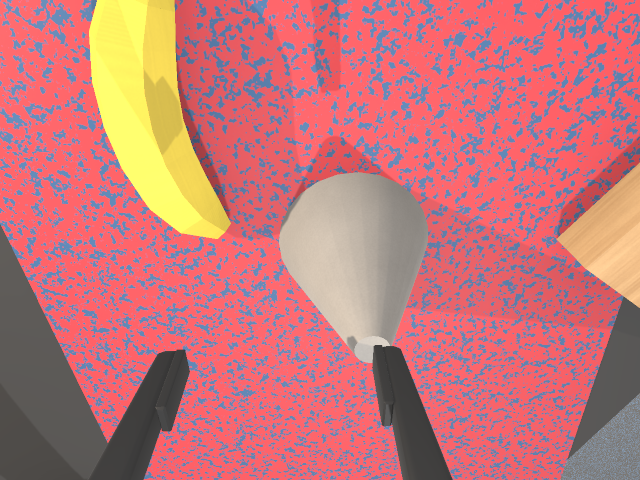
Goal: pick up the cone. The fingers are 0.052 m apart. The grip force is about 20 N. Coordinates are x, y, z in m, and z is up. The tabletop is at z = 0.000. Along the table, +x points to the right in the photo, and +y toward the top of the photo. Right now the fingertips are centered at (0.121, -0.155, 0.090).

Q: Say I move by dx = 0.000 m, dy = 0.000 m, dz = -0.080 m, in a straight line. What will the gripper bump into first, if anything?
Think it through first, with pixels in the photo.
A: Path of the gripper's tip: (280, 357) to (291, 224)
Height above the table: 0.090 m to 0.009 m
After 0.031 m, a finger hits the cone at (366, 300).
Answer: The cone
